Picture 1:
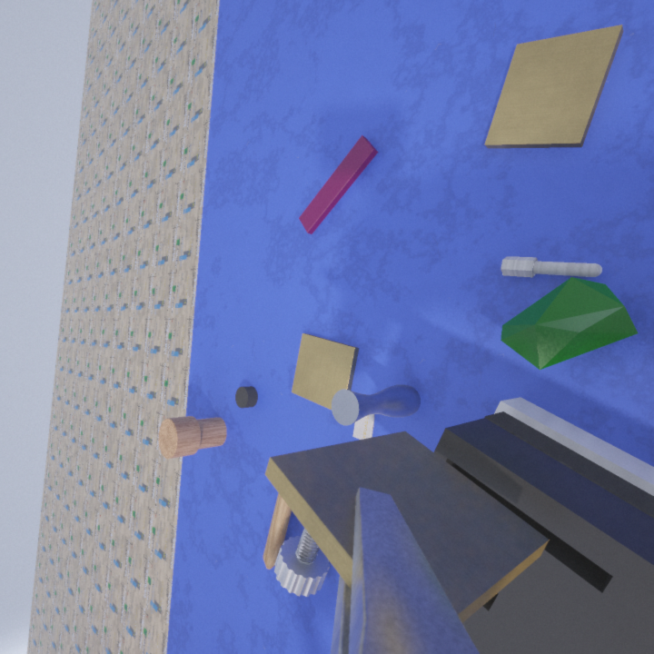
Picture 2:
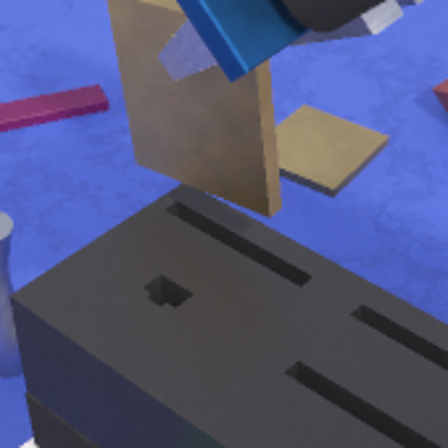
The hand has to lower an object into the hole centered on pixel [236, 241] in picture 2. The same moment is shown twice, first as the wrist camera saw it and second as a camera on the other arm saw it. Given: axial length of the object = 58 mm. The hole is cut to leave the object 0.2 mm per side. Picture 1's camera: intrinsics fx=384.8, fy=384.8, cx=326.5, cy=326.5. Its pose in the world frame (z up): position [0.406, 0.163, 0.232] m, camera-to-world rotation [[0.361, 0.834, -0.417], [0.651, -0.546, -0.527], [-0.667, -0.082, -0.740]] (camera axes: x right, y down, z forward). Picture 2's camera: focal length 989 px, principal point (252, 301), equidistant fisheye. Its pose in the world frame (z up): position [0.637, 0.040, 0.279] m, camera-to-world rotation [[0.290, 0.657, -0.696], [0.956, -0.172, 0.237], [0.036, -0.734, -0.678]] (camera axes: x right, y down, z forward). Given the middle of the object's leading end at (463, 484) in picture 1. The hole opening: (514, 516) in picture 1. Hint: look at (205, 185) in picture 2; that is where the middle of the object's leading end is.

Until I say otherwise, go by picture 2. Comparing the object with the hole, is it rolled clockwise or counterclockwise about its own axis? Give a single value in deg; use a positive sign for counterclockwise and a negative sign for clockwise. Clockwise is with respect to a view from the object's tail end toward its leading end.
1
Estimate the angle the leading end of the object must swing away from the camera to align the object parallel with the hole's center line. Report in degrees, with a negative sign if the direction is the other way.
1
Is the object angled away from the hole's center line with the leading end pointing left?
No
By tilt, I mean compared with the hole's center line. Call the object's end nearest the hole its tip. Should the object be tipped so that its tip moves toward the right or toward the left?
Its tip should move toward the left.
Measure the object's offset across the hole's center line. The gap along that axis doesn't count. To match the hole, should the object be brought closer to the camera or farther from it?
Closer
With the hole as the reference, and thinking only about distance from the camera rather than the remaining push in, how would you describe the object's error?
Further from the camera than the target
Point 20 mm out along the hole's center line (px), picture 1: (492, 537)
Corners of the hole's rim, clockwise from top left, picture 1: (447, 457), (613, 576), (602, 593), (440, 471)
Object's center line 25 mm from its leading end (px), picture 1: (415, 503)
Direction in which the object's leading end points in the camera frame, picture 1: [0.75, 0.06, 0.66]
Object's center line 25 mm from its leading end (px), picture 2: (195, 112)
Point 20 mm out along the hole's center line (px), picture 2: (237, 185)
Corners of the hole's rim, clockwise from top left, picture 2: (163, 209), (177, 201), (313, 276), (300, 287)
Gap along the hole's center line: 10.9 mm
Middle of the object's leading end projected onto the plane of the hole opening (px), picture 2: (205, 215)
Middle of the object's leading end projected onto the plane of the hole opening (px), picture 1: (476, 477)
